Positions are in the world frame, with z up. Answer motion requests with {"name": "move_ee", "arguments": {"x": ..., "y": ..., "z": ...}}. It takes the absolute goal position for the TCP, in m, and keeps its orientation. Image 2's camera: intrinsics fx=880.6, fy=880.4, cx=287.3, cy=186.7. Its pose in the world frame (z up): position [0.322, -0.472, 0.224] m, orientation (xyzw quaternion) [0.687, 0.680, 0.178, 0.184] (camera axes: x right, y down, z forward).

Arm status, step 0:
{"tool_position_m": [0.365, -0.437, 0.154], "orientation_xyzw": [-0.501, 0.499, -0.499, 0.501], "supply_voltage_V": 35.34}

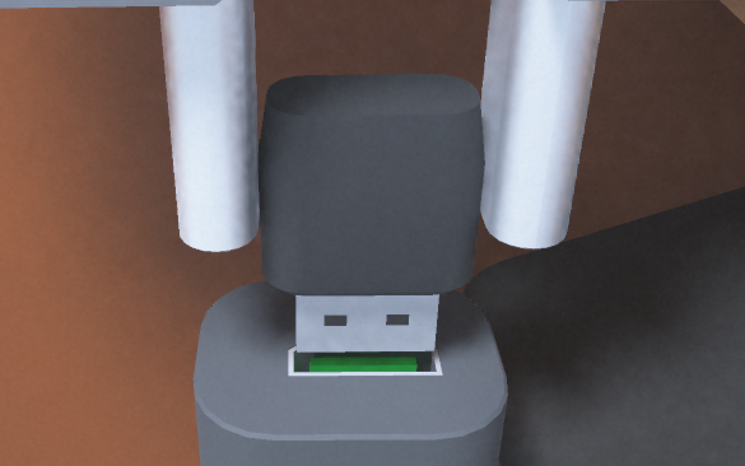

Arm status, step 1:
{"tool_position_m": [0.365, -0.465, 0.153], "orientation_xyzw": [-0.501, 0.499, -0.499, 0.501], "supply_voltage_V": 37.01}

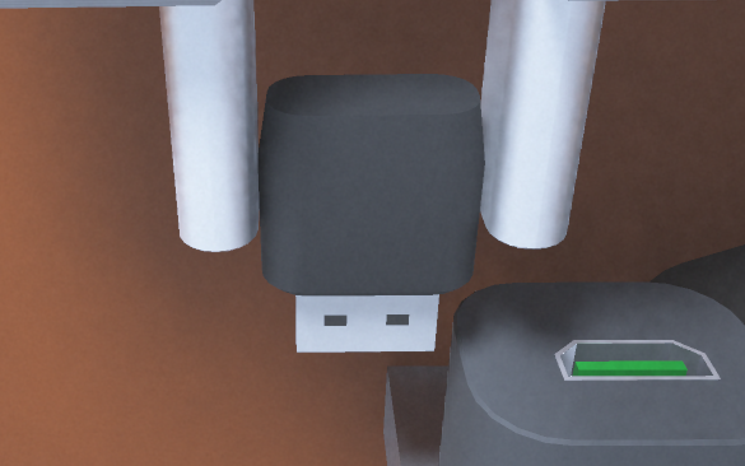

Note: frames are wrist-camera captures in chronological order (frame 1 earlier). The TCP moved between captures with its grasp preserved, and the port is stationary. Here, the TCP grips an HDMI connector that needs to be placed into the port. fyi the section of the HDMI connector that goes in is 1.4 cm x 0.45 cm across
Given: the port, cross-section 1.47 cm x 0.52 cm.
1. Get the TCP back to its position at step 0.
{"name": "move_ee", "arguments": {"x": 0.365, "y": -0.437, "z": 0.154}}

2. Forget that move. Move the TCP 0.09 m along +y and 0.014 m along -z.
{"name": "move_ee", "arguments": {"x": 0.365, "y": -0.375, "z": 0.139}}

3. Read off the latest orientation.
[-0.501, 0.499, -0.499, 0.501]
